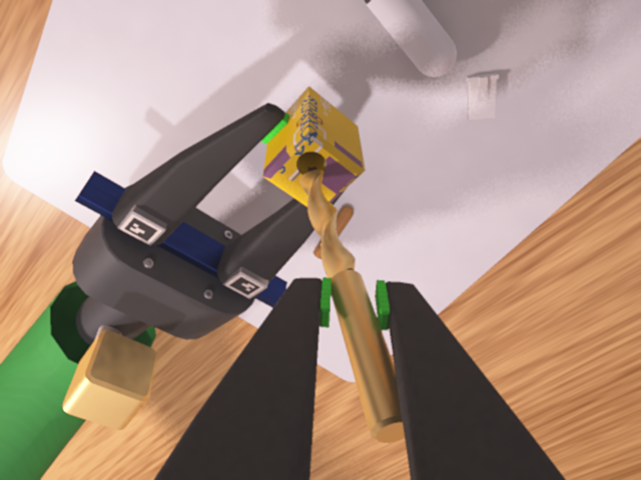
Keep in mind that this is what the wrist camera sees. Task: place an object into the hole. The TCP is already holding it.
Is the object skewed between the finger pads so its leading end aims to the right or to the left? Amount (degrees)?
13° left

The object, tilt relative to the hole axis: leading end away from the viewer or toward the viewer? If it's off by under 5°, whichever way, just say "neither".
neither

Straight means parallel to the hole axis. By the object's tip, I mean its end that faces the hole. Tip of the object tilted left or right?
Left

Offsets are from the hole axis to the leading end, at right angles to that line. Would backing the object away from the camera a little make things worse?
Yes

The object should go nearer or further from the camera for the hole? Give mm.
Nearer, 4.2 mm.

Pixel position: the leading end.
(311, 176)

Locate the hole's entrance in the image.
(311, 164)

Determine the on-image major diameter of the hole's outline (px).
30

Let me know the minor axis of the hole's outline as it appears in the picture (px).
26

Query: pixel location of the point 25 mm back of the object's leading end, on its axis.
(324, 218)

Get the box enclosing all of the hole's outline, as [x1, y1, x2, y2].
[296, 151, 326, 177]

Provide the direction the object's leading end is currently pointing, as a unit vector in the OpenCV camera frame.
[-0.19, -0.62, 0.76]

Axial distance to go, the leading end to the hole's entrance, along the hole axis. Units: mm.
0.9 mm

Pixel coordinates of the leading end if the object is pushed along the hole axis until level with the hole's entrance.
(311, 174)

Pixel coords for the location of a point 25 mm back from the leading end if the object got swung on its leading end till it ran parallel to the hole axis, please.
(311, 219)

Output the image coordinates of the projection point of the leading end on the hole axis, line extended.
(311, 165)
